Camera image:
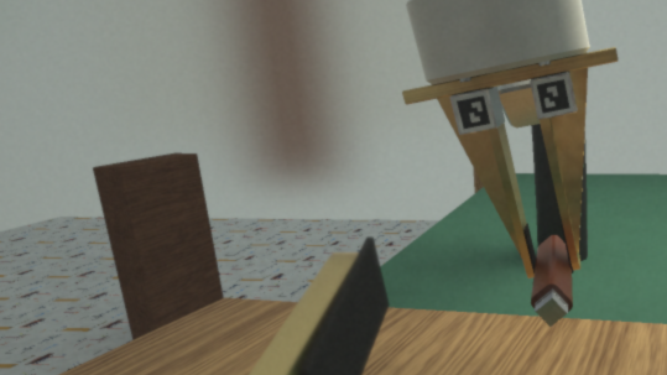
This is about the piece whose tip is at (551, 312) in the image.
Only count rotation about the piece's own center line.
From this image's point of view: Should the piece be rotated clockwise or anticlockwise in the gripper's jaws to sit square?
Clockwise

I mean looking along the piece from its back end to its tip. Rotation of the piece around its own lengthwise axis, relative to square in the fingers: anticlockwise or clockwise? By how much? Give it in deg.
Clockwise, 29 deg
